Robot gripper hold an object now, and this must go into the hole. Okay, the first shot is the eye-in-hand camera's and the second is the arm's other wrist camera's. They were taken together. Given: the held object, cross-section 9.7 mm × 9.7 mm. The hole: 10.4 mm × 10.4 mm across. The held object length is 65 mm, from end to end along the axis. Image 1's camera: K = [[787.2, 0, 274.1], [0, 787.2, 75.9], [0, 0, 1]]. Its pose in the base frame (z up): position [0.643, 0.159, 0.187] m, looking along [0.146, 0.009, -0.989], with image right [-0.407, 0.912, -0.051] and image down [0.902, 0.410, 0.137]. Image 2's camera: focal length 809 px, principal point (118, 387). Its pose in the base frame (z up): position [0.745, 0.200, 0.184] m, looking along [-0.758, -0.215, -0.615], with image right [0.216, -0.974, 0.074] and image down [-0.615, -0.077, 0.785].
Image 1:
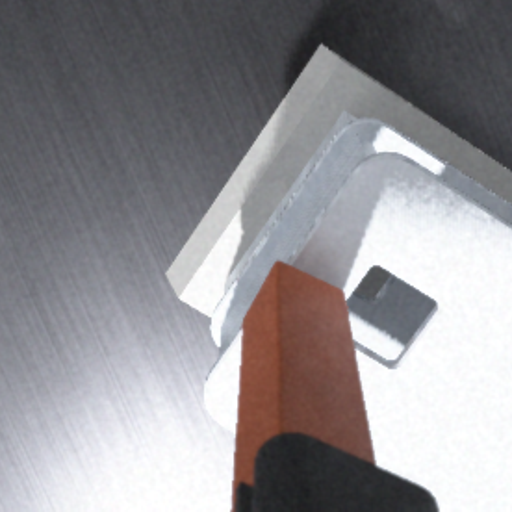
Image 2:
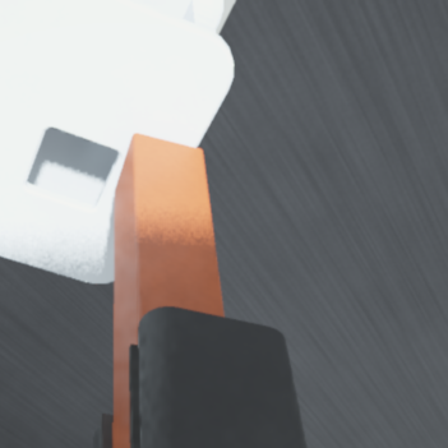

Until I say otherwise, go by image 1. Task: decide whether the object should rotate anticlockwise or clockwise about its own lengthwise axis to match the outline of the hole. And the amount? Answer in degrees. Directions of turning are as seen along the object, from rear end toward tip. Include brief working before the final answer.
Across its tip, its midline runs from (258, 289) to (327, 322)
Matched to the hole, that would run from (260, 286) to (325, 325)
So it's rolled about 6° anticlockwise
Answer: 6° clockwise
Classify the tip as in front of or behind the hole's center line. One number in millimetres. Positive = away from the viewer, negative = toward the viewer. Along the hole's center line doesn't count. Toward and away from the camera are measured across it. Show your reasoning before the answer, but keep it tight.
Image 1: tip at (293, 306), hole at (385, 317)
Image 2: tip at (157, 170), hole at (71, 171)
Let g be the gap along the axis, d the offset away from image 1's camera, and s the offset to the right in image 1
s ≈ -10.8 mm
In image 1 it looks -4.5 mm out along the axis: 0.49 g + 0.87 d + 0.09 s = -4.5
In image 2 it looks -1.3 mm out along the axis: 0.58 g - 0.7 d + 0.42 s = -1.3
Solving: g = 0.4 mm, d = -4.3 mm
Answer: -4.3
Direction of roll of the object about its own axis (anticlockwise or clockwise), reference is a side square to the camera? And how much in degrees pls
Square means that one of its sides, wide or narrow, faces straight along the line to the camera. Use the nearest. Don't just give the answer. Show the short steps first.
Across its tip, its midline runs from (258, 289) to (327, 322)
Square to the camera, that would run from (254, 308) to (332, 304)
So it's rolled about 30° clockwise
Answer: 30° clockwise
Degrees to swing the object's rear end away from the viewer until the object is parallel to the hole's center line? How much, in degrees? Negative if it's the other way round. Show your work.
Tip at (293, 306)
20 mm back along its center line: (299, 409)
If it were straight, that would be at (303, 402)
The difference has a component of 5.8 px away from the viewer
At about 9.15 px/mm, that's 5.8 / 9.15 = 0.6 mm
Its rear end leans asin(0.6 / 20) = 2° that way, so its tip points toward the viewer
Answer: -2
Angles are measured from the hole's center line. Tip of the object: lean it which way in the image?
Left
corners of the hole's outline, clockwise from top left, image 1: (374, 263), (442, 305), (395, 369), (327, 328)
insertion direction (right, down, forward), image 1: [-0.03, -0.19, 0.98]
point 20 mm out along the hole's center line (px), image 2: (63, 271)
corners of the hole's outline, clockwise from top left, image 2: (46, 126), (121, 153), (94, 212), (23, 189)
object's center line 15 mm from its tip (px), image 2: (161, 239)
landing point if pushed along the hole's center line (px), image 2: (157, 169)
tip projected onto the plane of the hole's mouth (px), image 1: (293, 304)
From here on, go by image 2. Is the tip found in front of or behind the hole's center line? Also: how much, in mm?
0.8 mm in front
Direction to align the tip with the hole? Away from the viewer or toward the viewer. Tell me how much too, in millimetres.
0.8 mm away
